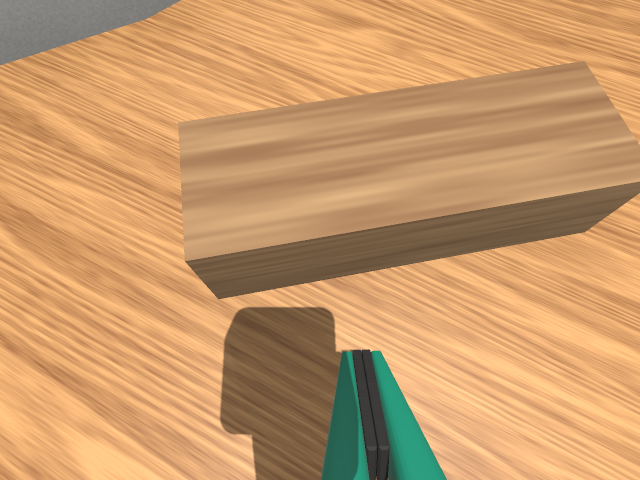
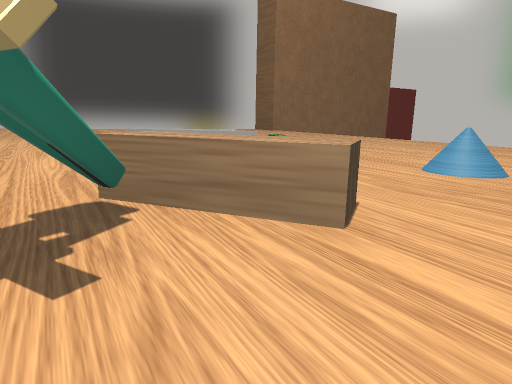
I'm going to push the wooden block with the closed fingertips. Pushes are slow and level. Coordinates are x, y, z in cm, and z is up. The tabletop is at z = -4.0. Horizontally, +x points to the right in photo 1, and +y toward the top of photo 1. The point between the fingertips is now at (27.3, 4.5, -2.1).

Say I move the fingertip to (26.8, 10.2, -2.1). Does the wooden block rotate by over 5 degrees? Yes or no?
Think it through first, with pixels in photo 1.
The push goes from (360, 363) to (339, 176).
In photo 1, it goes mostly up.
The center of mass is at (398, 181).
The push's line passes left of the center of mass.
Pushing up, left of the center of mass, turns it clockwise.
Answer: Yes

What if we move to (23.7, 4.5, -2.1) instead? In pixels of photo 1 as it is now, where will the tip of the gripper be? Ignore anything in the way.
(223, 363)
